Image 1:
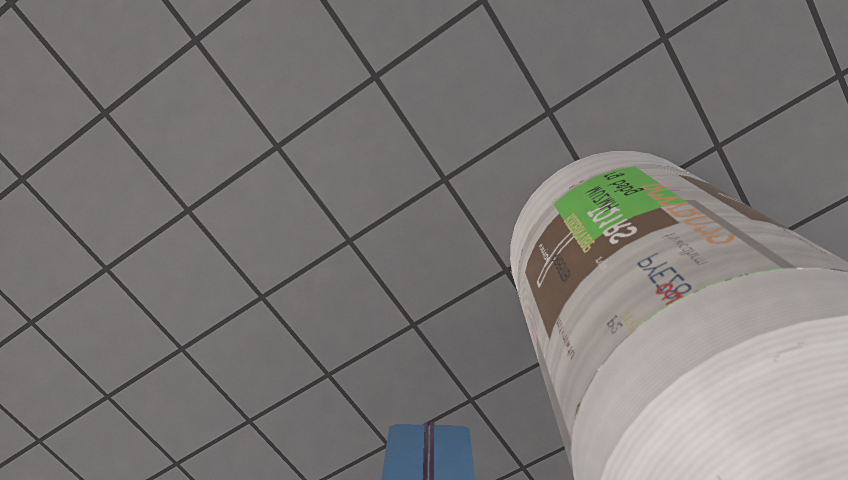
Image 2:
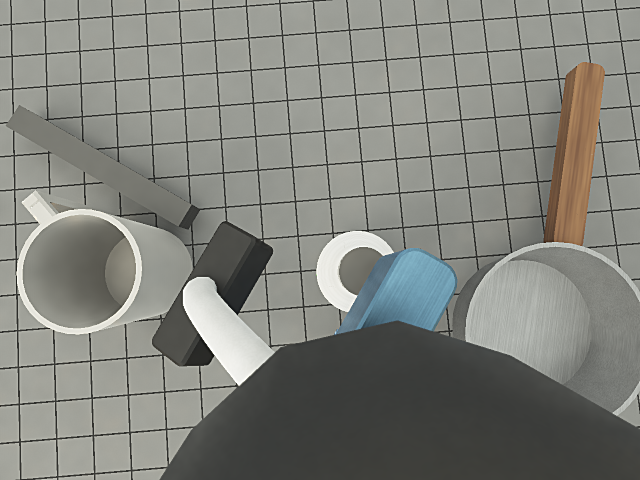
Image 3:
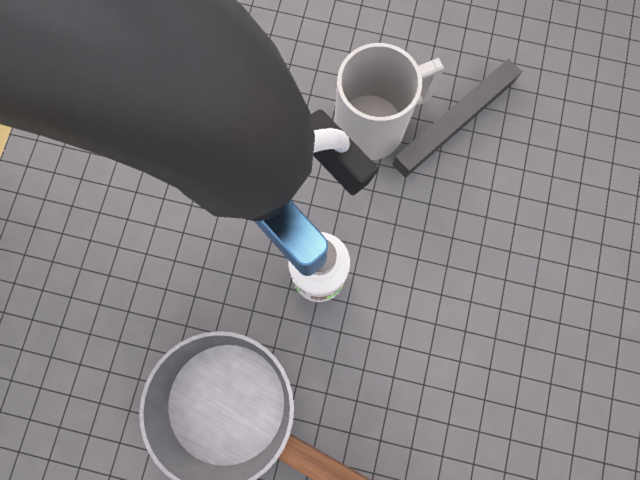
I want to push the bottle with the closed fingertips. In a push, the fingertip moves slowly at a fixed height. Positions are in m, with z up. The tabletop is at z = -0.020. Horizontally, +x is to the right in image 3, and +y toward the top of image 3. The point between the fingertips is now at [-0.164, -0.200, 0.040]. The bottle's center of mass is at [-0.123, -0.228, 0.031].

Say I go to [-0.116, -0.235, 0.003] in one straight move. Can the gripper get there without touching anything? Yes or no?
No
